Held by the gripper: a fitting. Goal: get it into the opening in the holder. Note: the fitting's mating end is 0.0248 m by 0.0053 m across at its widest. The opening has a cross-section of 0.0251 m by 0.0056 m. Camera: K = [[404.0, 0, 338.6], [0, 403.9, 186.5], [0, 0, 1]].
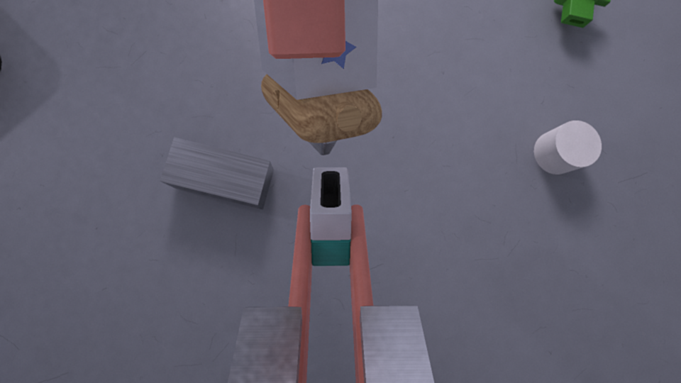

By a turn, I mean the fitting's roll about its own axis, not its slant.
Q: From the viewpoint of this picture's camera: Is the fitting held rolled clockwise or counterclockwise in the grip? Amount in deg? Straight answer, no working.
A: 22.1° counterclockwise
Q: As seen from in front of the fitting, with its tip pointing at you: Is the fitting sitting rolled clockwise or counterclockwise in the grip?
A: clockwise
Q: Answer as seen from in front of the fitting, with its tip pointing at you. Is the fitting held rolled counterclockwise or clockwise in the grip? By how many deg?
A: 22.1° clockwise
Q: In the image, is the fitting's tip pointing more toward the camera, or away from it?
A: away
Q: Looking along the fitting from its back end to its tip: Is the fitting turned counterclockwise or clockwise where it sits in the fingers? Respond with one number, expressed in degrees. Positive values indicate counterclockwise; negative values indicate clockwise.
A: 22.1
